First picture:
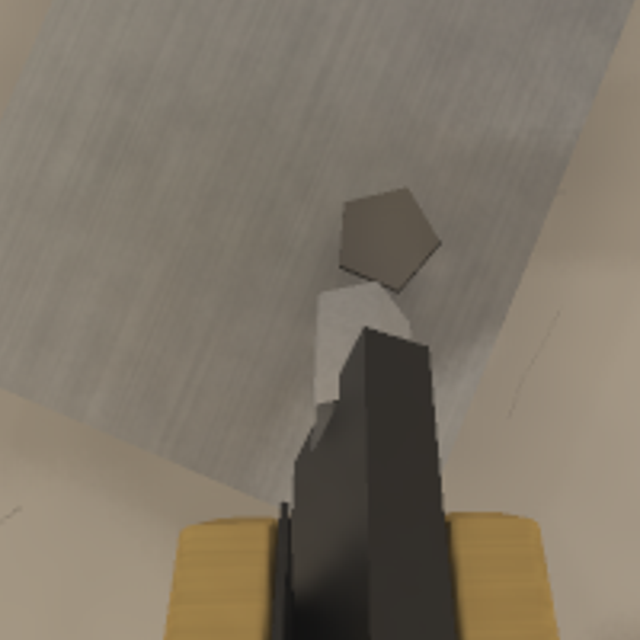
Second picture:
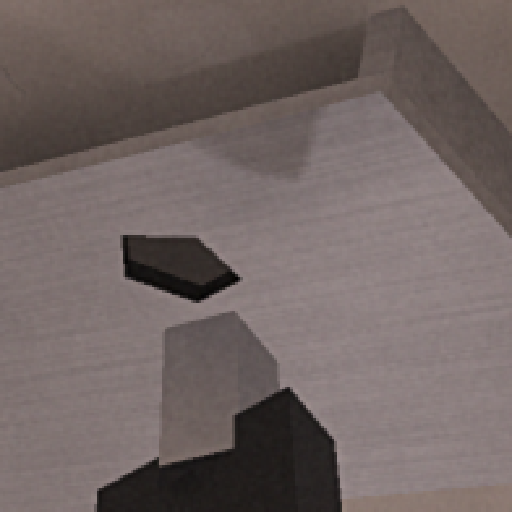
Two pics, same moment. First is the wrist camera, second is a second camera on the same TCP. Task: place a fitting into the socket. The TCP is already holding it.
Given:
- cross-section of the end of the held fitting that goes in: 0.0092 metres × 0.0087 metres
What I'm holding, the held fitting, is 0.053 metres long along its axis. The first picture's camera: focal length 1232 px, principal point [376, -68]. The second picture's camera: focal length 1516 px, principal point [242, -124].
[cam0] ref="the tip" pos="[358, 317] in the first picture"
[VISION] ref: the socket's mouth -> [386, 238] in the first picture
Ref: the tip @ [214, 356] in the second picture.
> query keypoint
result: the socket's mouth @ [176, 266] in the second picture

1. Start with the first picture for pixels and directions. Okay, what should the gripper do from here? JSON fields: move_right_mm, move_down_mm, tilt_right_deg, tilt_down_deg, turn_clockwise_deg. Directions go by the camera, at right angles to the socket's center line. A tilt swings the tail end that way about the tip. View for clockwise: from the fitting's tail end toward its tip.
{"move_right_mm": 2.6, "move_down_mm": -5.6, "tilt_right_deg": -1, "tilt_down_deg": -26, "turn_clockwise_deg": 1}
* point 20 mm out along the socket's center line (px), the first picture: [387, 283]
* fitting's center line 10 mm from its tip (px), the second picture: [215, 452]
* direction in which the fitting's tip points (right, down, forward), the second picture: [-0.02, -0.39, 0.92]
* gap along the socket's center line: 8.8 mm
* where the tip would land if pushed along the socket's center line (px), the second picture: [237, 256]
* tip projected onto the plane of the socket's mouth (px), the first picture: [360, 295]
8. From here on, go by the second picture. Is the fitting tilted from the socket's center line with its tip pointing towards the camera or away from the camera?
away
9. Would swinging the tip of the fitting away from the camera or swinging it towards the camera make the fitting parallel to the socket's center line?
towards
